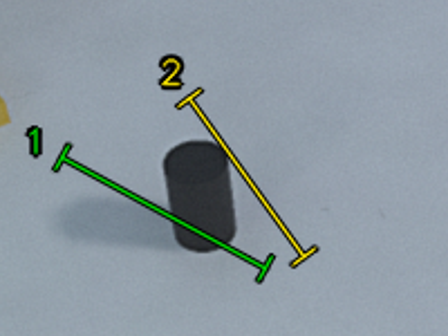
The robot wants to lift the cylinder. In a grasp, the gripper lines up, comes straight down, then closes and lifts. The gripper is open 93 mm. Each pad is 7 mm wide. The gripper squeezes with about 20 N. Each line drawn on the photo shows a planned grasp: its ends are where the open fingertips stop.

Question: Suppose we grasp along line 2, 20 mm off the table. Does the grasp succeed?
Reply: No
